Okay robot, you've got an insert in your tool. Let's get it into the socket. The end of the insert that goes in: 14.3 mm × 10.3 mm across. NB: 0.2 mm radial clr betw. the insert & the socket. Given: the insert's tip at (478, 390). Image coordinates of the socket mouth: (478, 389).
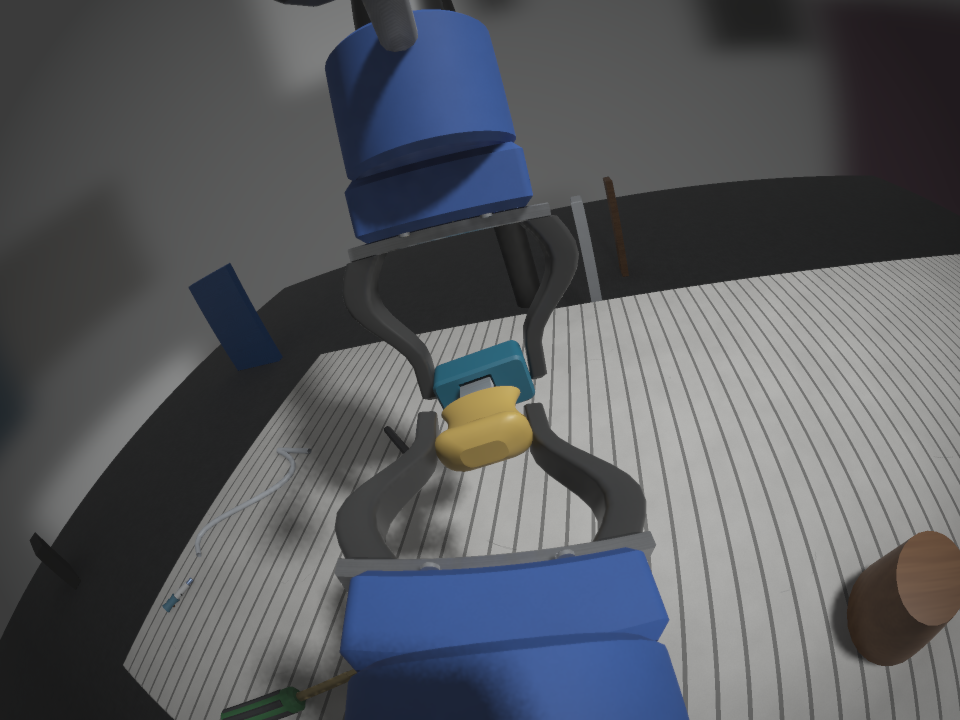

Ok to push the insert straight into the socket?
Yes. It's lined up and straight, so slide it straight in.
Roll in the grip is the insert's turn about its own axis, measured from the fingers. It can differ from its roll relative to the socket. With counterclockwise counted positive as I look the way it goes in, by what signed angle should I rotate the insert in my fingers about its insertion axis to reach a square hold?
-18°
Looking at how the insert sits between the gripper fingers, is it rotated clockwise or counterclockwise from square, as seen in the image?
Counterclockwise
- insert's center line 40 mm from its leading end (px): (484, 453)
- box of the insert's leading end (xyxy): [460, 376, 496, 402]
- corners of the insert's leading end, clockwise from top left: (460, 386), (489, 376), (496, 393), (468, 402)
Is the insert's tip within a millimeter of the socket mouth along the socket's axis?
yes
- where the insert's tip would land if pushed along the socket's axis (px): (478, 389)
